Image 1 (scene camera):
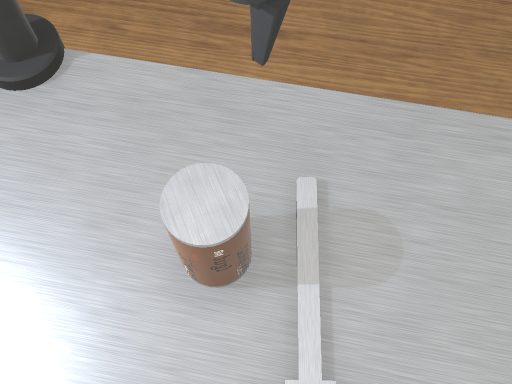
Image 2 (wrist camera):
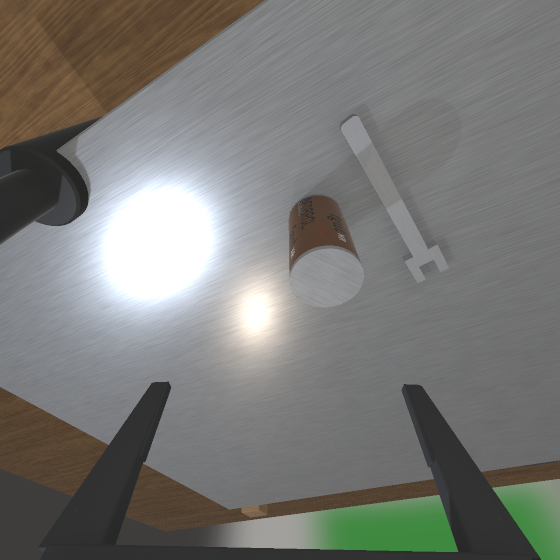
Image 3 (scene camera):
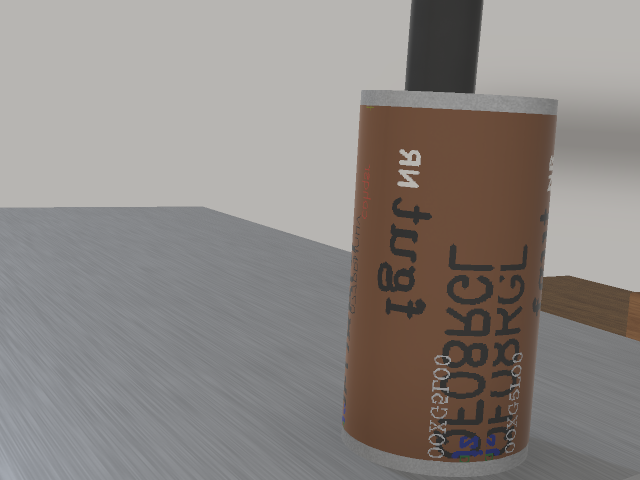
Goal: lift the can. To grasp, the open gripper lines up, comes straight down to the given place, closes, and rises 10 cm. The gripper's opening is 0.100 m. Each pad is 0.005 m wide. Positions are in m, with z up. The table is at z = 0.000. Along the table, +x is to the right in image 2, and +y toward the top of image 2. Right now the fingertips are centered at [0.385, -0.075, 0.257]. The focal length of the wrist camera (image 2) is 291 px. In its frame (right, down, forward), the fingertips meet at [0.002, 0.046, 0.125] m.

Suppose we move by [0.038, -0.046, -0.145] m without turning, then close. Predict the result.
It's held firmly, and lifts cleanly.

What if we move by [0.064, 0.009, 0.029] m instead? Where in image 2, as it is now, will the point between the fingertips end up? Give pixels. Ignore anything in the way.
[480, 451]

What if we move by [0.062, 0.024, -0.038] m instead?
[415, 288]
